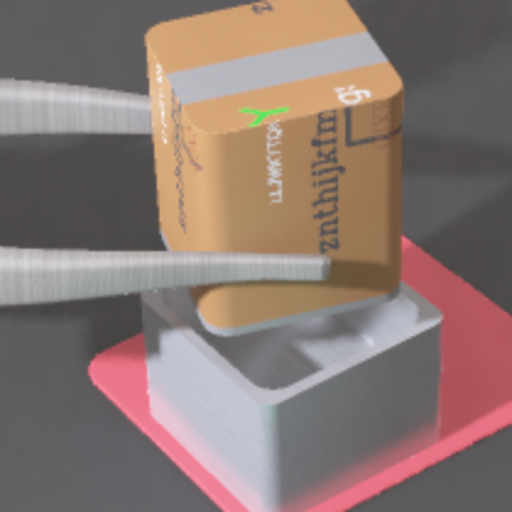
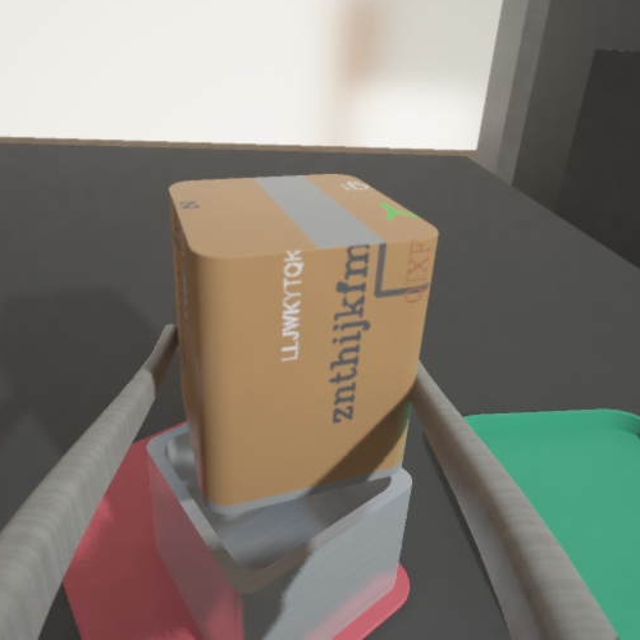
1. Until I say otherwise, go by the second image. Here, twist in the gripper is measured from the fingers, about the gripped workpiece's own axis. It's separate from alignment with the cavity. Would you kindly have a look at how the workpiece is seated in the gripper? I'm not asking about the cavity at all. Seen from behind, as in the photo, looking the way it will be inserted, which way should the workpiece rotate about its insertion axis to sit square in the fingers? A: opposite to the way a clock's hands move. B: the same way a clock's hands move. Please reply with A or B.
B

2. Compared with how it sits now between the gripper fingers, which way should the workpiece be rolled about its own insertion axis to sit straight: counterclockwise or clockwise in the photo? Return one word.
clockwise

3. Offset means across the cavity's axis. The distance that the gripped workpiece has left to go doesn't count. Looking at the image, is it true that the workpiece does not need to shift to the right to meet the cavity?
Yes

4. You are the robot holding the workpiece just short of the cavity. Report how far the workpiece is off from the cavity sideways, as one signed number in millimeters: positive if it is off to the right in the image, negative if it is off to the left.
+2.1 mm

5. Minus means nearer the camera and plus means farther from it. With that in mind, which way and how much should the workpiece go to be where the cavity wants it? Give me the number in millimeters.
+2.7 mm

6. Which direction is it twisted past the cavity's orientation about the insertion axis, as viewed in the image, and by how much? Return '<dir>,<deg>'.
clockwise,19
